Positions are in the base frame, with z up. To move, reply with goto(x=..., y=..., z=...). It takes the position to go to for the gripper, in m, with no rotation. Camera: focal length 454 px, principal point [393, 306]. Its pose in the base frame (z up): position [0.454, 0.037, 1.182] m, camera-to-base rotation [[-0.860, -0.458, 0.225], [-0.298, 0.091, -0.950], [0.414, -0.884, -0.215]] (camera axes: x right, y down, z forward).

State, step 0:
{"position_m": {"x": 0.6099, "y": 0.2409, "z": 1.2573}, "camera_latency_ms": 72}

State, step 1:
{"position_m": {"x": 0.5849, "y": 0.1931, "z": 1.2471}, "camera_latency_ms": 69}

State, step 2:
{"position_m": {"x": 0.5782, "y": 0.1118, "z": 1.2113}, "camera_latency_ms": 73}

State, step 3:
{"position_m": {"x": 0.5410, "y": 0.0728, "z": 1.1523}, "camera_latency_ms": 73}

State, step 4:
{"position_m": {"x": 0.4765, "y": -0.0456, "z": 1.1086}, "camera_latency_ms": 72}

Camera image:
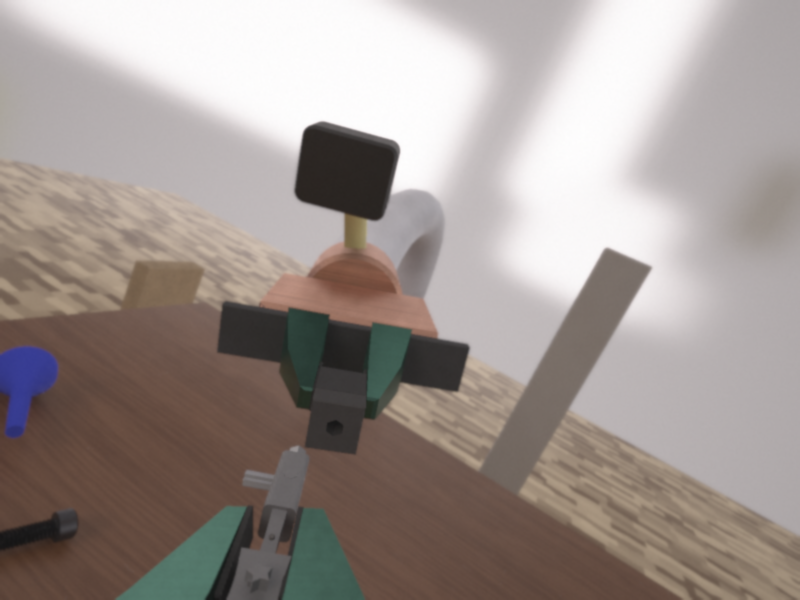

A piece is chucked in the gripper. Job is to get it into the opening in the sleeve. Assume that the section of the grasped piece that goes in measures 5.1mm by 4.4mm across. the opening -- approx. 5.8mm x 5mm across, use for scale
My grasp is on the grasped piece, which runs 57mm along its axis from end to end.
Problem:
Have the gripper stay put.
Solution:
goto(x=0.4765, y=-0.0456, z=1.1086)
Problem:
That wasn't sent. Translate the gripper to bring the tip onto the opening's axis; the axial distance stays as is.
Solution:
goto(x=0.4689, y=-0.0487, z=1.1137)
